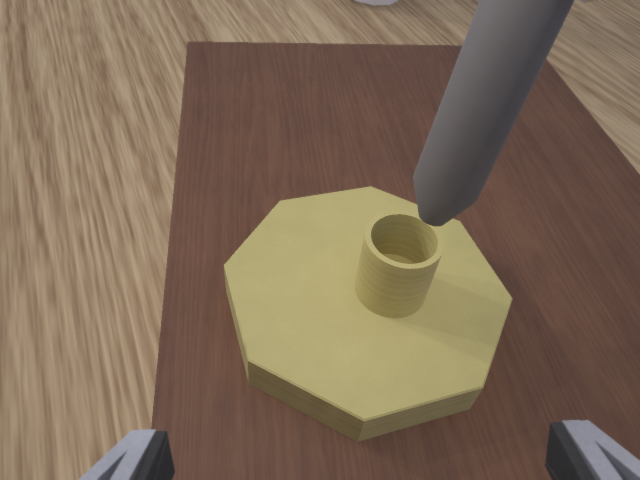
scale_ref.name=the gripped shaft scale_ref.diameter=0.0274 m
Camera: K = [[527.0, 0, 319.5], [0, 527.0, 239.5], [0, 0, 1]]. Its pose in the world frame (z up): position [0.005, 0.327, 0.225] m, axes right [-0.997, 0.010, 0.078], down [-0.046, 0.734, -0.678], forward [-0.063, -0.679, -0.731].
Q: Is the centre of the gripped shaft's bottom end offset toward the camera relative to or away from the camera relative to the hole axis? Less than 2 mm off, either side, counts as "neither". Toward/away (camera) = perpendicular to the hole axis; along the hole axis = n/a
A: Away
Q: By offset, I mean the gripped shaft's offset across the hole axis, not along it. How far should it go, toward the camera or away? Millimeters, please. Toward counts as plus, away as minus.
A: +3.8 mm
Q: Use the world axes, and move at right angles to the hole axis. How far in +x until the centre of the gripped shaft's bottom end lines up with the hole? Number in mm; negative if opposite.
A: 9.4
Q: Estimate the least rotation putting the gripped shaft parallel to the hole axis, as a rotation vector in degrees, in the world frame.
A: [-8, 8, 0]
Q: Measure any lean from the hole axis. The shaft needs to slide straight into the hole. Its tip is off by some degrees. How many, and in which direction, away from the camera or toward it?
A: 10 degrees, toward the camera.
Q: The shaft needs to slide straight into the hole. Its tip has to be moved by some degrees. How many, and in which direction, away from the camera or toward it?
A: 10 degrees, away from the camera.
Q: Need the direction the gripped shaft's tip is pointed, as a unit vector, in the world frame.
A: [0.13, 0.13, -0.98]
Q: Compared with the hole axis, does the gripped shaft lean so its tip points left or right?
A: Left
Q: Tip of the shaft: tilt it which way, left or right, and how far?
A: 5° to the right
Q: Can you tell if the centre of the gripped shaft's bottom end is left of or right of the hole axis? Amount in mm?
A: Right, 8.6 mm
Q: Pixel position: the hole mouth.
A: [404, 237]
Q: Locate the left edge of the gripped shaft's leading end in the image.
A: [418, 213]
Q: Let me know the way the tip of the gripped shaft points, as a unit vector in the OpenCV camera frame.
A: [-0.21, 0.76, 0.62]
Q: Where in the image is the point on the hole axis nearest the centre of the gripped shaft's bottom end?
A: [410, 217]
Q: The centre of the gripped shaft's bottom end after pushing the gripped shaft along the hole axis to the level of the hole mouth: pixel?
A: [425, 237]
